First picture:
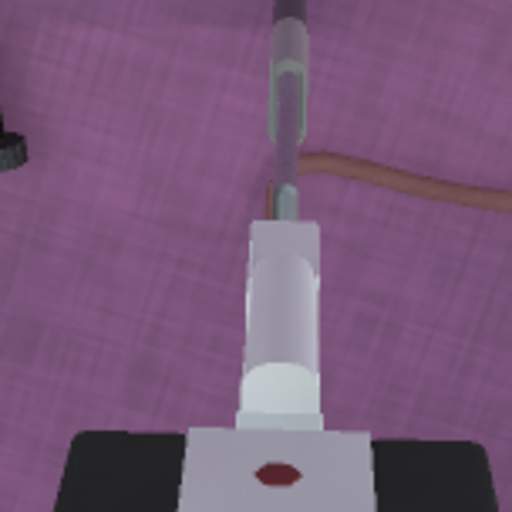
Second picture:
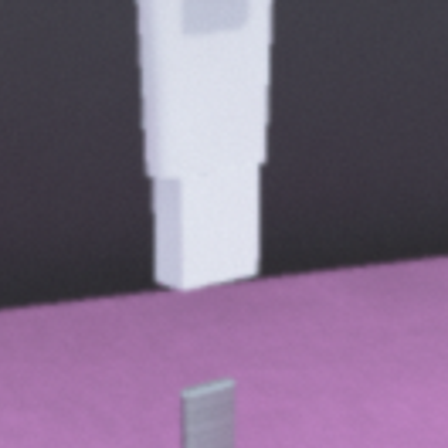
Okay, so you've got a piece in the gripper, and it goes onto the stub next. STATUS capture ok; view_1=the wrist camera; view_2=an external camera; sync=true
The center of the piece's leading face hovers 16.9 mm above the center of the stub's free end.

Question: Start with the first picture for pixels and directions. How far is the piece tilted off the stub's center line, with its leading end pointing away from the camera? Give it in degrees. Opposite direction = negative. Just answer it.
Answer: 0
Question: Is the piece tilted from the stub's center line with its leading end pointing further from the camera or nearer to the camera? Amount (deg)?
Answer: 0°
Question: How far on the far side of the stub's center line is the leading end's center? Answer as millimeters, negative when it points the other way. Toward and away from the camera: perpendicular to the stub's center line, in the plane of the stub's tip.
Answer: 0.0
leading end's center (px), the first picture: (283, 285)
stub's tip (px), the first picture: (284, 229)
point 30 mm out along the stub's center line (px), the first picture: (281, 335)
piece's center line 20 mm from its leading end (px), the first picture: (281, 364)
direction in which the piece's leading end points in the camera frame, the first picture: [0.02, -0.32, 0.95]
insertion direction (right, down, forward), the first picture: [0.02, -0.32, 0.95]
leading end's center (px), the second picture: (207, 278)
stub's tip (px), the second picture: (207, 384)
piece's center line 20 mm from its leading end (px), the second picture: (206, 141)
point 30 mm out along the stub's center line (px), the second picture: (206, 189)
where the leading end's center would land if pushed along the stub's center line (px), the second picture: (207, 384)
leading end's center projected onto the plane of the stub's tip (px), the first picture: (284, 229)
